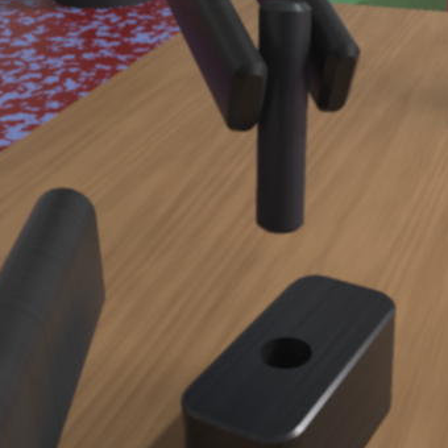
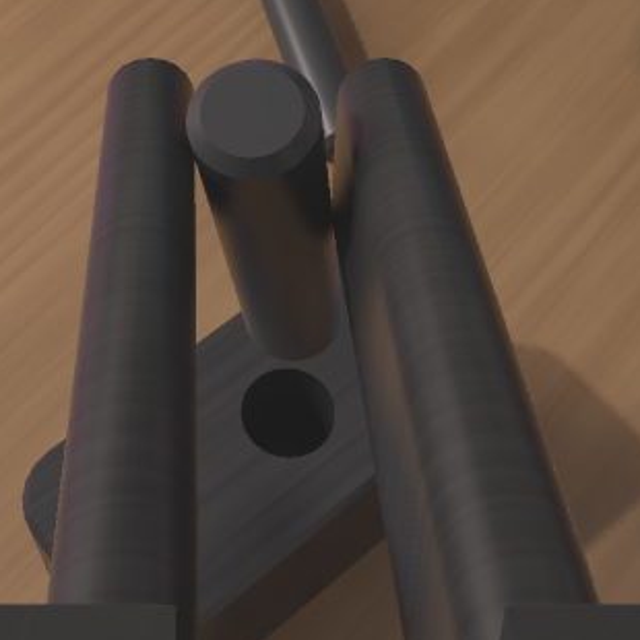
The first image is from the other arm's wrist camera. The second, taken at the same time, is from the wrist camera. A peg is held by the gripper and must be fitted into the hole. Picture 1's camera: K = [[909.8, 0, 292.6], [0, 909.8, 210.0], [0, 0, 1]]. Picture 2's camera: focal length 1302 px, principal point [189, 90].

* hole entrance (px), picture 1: [285, 352]
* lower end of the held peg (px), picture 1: [279, 227]
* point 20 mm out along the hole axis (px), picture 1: [284, 276]
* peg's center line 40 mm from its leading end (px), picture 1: [284, 33]
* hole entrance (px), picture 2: [288, 412]
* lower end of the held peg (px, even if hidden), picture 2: [293, 317]
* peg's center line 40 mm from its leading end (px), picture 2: [259, 146]
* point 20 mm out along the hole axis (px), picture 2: [292, 341]
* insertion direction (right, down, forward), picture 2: [0.04, 0.59, 0.80]
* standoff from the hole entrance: 30.6 mm
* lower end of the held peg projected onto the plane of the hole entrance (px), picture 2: [287, 429]
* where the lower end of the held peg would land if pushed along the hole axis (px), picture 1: [282, 346]
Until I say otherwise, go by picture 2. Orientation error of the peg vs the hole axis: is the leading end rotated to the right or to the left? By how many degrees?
right, 5°
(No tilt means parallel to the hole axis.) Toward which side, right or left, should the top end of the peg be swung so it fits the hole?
right
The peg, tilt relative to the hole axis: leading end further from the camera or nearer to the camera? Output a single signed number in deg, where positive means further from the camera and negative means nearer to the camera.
+8
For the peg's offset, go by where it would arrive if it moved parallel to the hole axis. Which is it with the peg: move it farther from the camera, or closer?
Move it farther from the camera, 2.3 mm.
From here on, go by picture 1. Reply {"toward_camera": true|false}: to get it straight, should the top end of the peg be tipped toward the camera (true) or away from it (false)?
{"toward_camera": true}
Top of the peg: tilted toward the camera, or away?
Away
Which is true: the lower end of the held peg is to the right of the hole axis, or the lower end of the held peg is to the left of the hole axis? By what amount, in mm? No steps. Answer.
left, 0.7 mm
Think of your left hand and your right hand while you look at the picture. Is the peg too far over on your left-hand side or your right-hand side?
It's too far over on the left-hand side.
